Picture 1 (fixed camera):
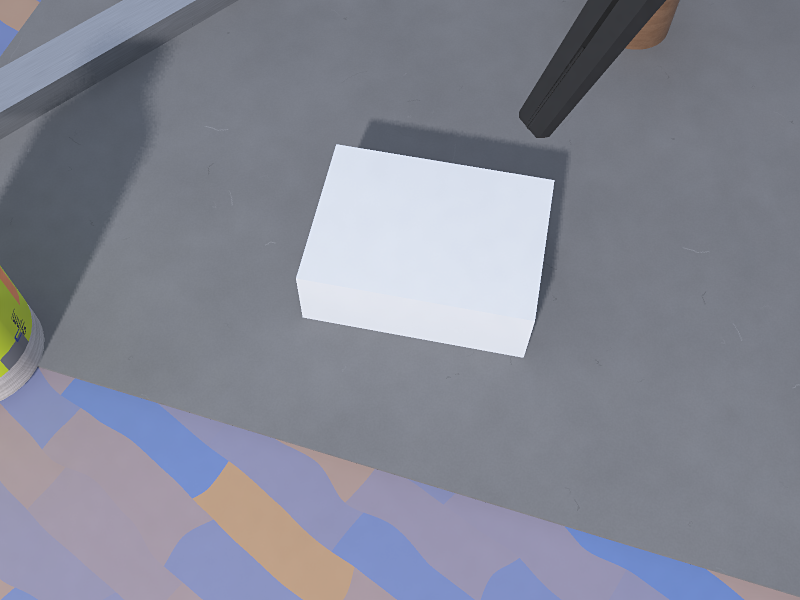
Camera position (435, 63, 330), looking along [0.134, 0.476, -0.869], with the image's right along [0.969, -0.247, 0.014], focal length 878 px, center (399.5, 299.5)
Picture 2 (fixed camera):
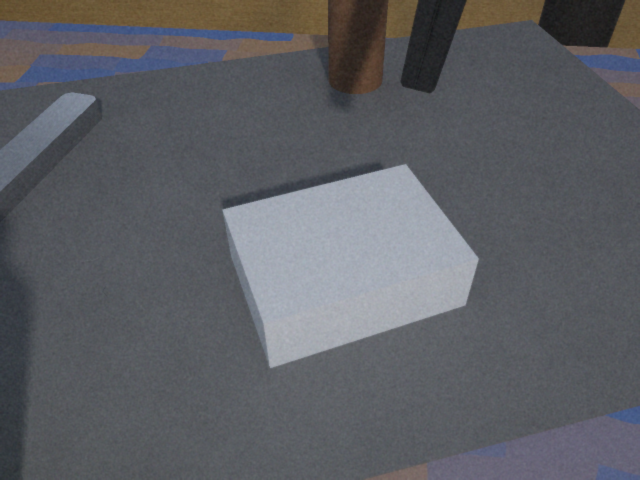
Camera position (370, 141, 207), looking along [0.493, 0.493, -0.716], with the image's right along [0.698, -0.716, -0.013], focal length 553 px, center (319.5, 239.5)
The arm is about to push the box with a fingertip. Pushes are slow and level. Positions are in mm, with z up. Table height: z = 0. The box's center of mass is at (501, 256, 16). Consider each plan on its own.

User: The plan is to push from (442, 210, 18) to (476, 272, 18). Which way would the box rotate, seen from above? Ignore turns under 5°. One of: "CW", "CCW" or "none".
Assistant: CW

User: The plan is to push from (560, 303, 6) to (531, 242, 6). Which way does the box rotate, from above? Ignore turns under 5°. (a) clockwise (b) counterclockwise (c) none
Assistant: a

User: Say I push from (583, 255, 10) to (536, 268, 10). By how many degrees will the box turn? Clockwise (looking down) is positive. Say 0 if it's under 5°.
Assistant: -12

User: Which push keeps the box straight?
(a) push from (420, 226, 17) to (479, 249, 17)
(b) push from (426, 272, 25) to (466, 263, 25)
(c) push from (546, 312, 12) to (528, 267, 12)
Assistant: (b)

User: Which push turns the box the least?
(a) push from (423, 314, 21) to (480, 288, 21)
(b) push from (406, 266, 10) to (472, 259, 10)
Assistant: (b)
